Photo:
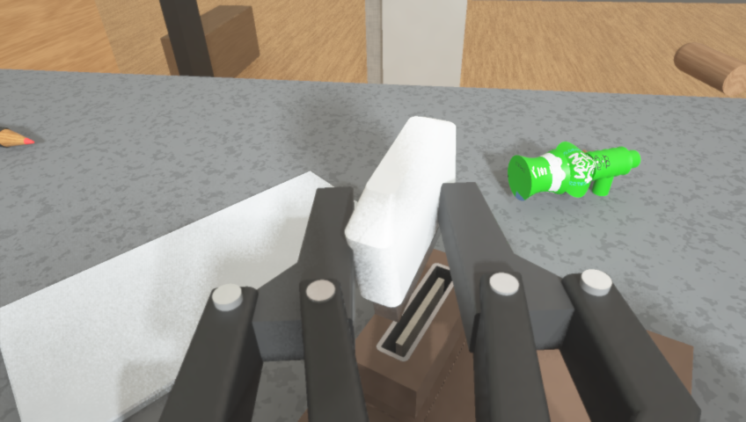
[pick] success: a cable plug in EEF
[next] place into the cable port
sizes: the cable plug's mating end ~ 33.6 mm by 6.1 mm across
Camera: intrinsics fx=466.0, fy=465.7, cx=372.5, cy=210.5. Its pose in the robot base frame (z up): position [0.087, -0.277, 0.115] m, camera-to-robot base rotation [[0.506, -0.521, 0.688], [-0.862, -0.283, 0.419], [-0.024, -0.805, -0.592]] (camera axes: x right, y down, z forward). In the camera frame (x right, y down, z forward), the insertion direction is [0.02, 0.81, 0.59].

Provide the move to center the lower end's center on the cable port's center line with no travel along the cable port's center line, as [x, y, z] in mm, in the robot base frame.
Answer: [0.9, -2.5, 0.0]
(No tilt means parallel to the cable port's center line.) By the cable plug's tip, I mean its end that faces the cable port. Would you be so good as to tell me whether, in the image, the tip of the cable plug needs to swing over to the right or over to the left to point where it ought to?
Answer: It needs to swing 4° over to the left.
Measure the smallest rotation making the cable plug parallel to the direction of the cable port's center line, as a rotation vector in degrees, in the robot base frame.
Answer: [-1, 12, 0]
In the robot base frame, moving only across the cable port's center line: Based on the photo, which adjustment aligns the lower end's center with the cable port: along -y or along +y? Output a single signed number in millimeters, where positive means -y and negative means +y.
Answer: 2.5
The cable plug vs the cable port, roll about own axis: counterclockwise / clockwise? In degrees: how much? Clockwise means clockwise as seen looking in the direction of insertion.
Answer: counterclockwise, 4 deg
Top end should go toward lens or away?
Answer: away
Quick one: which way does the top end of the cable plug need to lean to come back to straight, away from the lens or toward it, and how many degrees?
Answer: Away from the lens, 12°
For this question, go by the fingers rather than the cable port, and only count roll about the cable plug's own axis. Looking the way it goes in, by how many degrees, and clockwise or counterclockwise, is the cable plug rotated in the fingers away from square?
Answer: It's rotated 28° clockwise away from square.
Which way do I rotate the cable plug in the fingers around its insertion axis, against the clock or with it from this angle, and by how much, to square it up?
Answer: Against the clock, 28°
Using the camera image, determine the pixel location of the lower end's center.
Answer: [413, 264]
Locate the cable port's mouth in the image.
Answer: [421, 307]
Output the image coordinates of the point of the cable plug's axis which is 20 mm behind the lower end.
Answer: [408, 211]
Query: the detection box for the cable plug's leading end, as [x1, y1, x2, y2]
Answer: [375, 215, 447, 323]
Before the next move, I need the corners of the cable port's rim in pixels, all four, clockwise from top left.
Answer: [436, 265], [457, 272], [404, 358], [380, 347]
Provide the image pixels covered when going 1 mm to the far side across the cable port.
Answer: 2.8
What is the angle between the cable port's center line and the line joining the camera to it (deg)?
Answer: 42 deg
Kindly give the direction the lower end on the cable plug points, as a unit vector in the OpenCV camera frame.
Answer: [0.12, 0.67, 0.73]
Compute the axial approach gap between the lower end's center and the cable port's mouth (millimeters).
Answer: 15.4 mm
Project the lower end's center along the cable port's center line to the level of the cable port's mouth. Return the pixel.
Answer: [412, 305]
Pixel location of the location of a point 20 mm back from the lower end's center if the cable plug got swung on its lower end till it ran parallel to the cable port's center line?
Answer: [416, 200]
